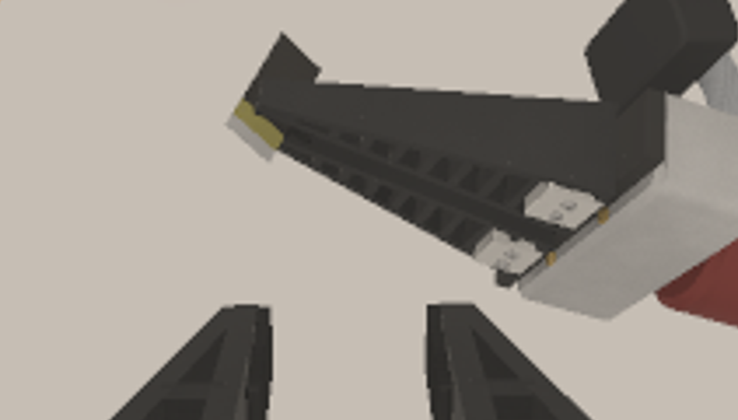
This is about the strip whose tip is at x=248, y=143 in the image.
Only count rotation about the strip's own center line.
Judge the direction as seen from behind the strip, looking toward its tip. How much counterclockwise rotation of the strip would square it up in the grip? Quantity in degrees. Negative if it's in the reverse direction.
-25
